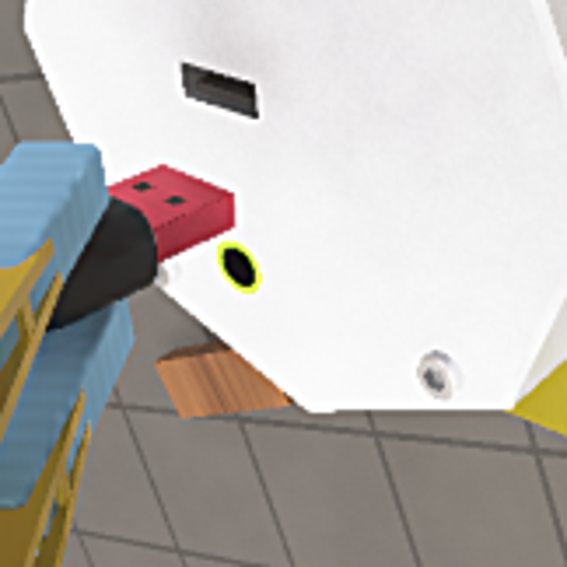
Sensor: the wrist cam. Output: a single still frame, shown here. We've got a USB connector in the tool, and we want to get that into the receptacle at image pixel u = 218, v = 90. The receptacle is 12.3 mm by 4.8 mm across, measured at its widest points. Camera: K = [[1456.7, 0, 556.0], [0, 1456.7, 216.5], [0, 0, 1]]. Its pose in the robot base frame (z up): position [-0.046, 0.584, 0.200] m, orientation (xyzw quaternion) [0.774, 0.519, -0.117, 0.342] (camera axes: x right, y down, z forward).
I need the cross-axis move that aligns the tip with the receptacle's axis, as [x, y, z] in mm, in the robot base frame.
[-9.5, -4.6, 0.0]

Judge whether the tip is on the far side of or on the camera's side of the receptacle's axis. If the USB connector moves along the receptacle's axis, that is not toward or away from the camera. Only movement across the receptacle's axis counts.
camera's side

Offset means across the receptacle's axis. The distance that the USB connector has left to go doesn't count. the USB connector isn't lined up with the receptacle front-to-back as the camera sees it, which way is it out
forward, toward the camera

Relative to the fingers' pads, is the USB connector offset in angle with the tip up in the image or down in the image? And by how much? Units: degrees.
3.8° down

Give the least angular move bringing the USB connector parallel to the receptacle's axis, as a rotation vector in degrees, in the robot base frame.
[-2, 4, 0]

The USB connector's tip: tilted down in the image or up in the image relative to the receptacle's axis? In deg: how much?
4.4° down

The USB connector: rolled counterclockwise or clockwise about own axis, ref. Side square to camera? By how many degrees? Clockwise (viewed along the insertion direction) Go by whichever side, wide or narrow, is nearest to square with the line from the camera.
32.2° clockwise

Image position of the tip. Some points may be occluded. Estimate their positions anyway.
(200, 194)

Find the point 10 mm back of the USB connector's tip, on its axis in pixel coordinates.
(129, 225)

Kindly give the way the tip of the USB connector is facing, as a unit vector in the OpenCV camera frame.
[0.59, -0.35, 0.73]

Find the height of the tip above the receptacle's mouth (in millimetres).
13.0

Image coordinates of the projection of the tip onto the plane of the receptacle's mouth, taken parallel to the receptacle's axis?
(278, 151)

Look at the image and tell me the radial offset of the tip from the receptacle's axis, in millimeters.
10.6
